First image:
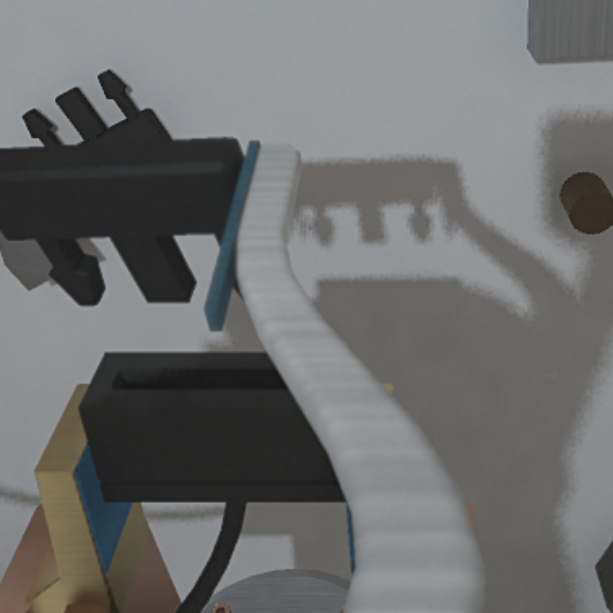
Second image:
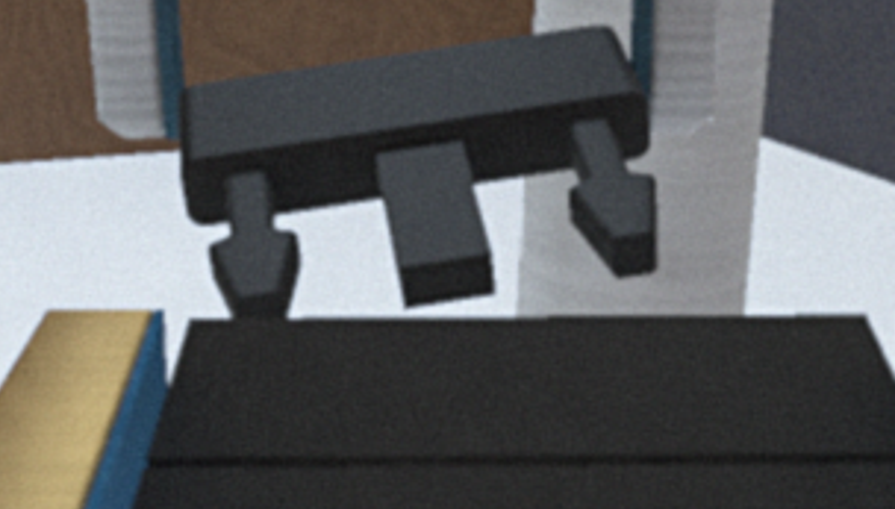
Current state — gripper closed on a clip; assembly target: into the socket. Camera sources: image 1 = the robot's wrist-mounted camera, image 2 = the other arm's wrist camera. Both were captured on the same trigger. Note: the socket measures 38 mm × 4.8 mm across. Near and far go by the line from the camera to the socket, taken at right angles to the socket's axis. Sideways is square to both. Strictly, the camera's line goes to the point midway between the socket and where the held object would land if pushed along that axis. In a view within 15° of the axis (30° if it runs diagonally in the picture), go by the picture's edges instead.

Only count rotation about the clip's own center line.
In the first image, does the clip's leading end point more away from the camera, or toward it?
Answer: away
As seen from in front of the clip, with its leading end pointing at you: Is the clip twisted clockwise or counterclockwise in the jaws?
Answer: counterclockwise
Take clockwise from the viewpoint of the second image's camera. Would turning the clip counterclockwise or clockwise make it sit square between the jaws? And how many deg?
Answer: 4.9 degrees clockwise
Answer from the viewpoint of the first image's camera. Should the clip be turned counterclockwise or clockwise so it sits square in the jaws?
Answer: counterclockwise
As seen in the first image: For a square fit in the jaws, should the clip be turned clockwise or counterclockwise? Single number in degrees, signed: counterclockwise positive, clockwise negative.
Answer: 4.9
